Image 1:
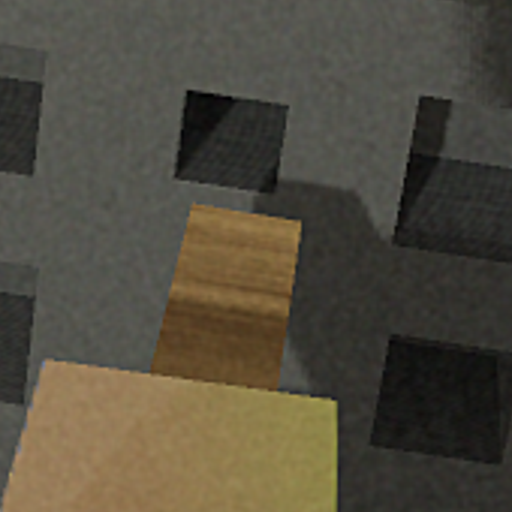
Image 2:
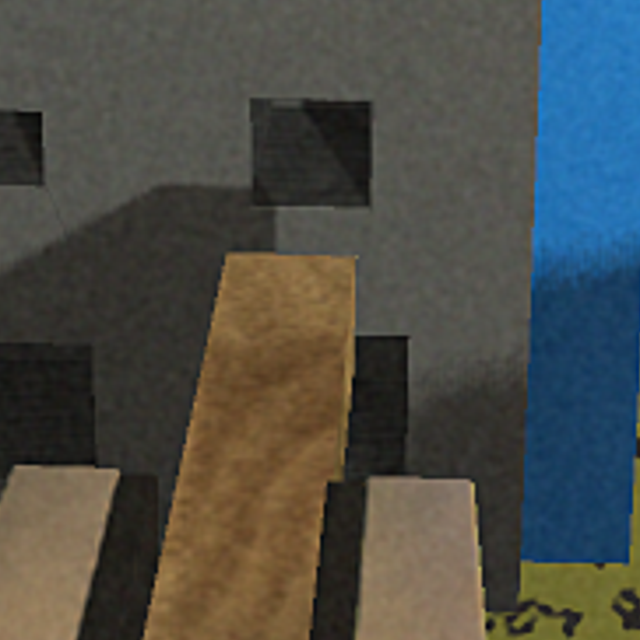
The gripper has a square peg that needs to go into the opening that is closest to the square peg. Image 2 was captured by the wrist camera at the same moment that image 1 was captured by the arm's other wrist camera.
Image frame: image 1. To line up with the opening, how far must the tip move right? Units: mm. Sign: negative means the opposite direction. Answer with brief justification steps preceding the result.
Tip at (239, 259), opening at (231, 144)
Gap along the axis ≈ 20.9 mm
Pushed straight in, it lands at (260, 148)
Its miss has a component of 29.5 px right
Scale that way ≈ 9.65 px/mm
Offset = 29.5 / 9.65 = 3.1 mm
Answer: -3.1
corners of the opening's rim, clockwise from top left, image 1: (186, 91), (288, 107), (274, 196), (174, 180)
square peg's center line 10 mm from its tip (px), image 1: (226, 322)
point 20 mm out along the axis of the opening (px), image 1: (207, 250)
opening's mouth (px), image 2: (310, 155)
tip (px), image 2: (290, 311)
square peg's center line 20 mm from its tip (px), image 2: (267, 460)
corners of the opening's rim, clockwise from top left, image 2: (250, 100), (370, 102), (369, 209), (250, 206)
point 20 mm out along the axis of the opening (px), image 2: (291, 272)
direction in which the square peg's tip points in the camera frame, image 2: [-0.01, -0.31, 0.95]
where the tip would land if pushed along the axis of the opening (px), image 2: (310, 185)
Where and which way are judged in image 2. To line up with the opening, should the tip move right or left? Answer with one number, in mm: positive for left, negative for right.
0.5
